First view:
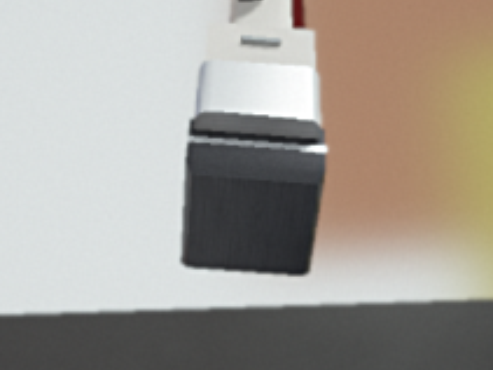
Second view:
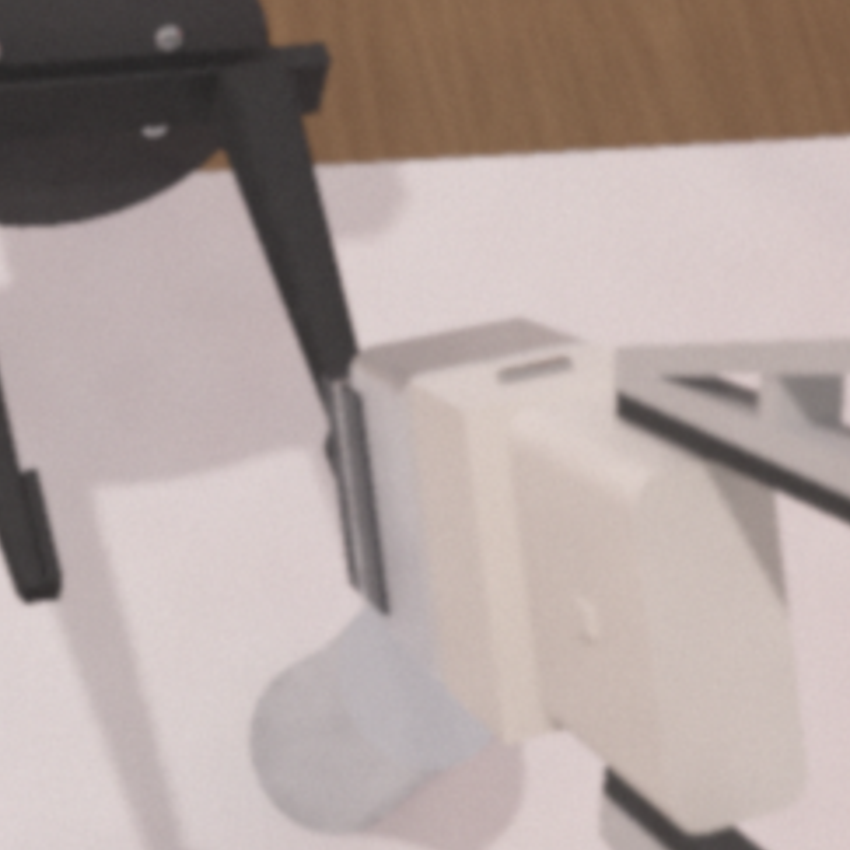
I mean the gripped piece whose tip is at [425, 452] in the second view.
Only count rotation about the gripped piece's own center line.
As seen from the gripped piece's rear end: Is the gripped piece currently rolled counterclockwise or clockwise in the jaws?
Counterclockwise

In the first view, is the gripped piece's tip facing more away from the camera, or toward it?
Toward
